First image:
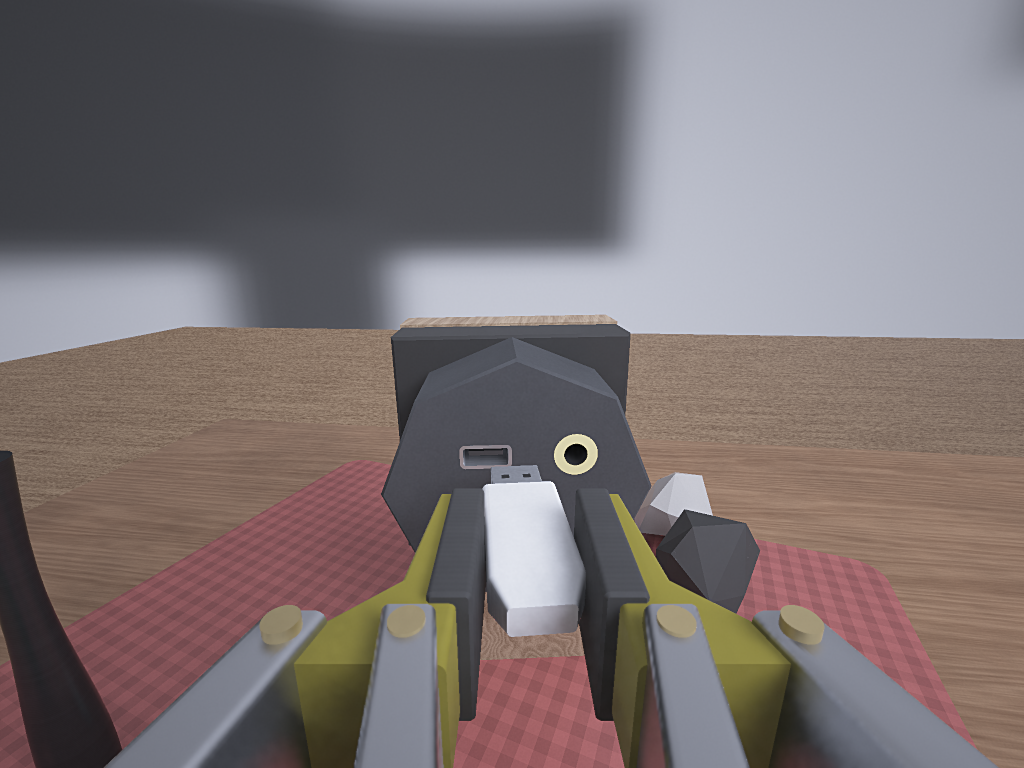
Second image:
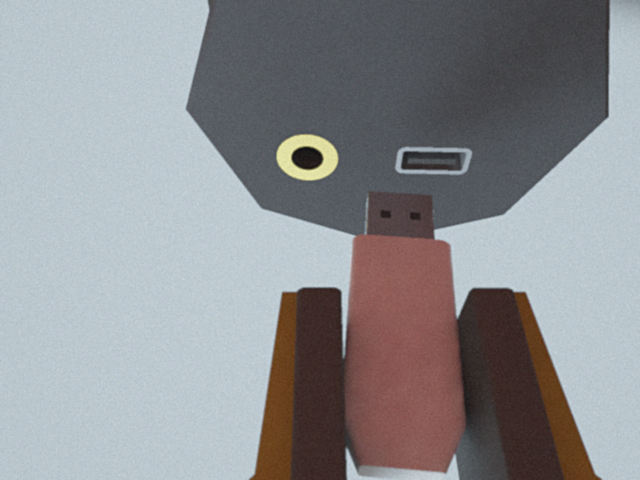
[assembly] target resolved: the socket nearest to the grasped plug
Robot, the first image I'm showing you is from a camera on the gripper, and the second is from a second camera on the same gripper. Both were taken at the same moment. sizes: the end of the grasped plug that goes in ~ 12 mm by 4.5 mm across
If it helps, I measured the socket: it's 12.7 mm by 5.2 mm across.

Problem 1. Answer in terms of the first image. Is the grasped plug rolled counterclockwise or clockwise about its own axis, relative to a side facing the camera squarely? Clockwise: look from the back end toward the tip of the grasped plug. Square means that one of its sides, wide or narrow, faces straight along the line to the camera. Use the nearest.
Clockwise

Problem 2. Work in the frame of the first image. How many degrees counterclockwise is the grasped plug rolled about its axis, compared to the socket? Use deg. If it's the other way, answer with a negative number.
-1

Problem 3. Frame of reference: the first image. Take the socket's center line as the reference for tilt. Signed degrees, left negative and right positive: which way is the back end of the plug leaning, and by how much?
+3°

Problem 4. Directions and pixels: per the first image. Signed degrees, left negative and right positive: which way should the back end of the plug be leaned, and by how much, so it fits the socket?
-3°

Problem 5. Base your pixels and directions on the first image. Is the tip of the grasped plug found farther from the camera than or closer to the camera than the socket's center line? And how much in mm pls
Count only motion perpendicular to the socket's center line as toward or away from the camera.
0 mm

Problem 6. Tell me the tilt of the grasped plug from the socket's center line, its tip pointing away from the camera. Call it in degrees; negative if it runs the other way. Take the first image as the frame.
0
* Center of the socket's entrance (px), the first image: (485, 457)
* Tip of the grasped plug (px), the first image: (513, 473)
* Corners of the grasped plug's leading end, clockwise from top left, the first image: (490, 466), (537, 464), (536, 480), (490, 482)
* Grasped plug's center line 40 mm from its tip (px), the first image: (534, 580)
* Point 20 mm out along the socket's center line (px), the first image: (484, 493)
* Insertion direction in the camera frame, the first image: [-0.04, -0.28, 0.96]
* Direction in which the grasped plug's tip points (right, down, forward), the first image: [-0.09, -0.28, 0.96]
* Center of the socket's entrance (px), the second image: (432, 160)
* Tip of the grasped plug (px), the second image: (398, 200)
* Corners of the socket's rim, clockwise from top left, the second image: (403, 150), (467, 152), (461, 170), (400, 169)
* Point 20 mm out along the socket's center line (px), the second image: (443, 238)
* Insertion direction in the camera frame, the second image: [0.04, -0.79, 0.61]
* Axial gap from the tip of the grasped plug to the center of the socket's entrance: 11 mm
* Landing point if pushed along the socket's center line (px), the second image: (396, 161)
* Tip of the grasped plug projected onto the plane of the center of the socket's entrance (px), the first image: (512, 455)

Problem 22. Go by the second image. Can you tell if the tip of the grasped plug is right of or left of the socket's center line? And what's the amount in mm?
Left, 7 mm

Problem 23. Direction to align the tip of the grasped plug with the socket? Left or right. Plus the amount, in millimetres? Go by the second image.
Right, 7 mm
